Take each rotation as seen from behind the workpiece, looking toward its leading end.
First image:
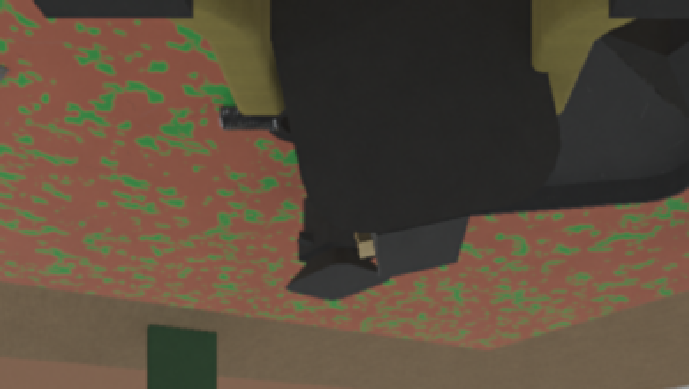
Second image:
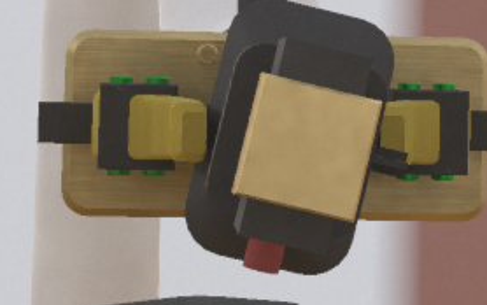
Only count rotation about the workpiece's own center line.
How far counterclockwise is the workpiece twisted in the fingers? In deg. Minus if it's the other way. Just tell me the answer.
12.3
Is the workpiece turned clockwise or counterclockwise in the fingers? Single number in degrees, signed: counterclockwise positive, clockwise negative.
12.3
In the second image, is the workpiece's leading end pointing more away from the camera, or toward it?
toward
